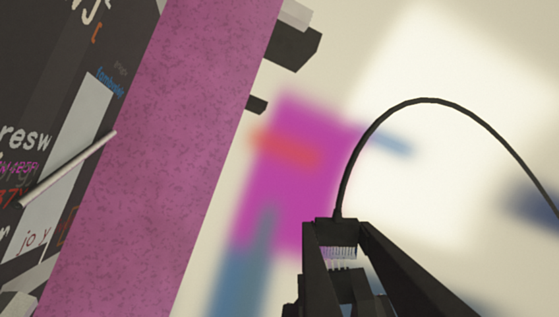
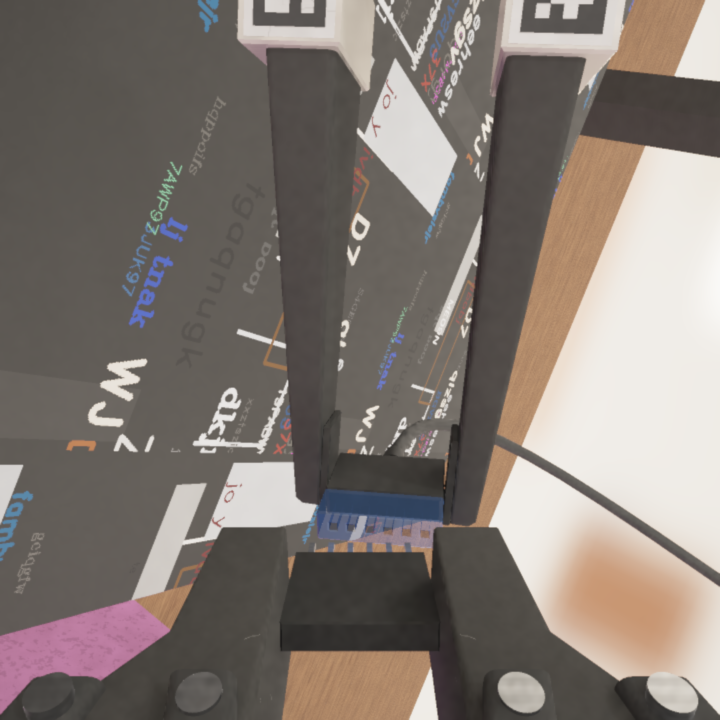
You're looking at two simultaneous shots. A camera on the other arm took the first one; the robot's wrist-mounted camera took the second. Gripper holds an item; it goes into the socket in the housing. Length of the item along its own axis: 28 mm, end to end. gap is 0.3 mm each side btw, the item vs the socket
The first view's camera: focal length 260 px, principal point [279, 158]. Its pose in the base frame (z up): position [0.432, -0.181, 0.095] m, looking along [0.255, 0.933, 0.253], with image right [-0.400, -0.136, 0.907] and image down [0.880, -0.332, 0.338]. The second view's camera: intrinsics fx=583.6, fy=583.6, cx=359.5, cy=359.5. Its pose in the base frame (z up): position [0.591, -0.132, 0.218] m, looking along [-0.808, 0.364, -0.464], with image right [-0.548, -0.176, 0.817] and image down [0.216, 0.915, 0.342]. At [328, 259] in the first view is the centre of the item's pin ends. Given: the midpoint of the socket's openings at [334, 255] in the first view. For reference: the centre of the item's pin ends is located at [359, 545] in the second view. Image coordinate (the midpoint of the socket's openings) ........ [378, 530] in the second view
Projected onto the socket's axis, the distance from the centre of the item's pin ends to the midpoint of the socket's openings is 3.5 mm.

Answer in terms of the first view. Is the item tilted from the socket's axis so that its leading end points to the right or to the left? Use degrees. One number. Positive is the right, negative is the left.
-11

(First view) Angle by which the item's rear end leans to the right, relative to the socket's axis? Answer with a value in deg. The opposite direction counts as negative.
11

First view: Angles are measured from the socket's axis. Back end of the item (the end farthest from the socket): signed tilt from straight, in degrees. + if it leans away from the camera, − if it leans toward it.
-10°

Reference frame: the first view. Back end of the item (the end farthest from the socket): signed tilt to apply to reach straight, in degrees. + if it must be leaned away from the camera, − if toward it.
10°

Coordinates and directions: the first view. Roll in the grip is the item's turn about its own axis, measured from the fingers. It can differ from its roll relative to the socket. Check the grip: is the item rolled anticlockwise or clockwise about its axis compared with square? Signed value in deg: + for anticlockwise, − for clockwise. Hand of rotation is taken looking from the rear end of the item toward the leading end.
0

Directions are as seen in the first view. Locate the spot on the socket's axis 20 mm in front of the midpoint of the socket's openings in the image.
[332, 282]

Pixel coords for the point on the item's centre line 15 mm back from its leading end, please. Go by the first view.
[332, 282]

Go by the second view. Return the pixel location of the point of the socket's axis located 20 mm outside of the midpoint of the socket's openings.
[361, 608]

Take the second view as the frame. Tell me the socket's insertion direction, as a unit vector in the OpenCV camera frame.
[0.16, -0.34, 0.93]

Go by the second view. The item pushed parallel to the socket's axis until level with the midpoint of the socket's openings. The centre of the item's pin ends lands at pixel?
[362, 533]

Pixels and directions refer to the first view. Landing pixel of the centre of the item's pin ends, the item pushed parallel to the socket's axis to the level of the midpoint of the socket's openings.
[329, 254]
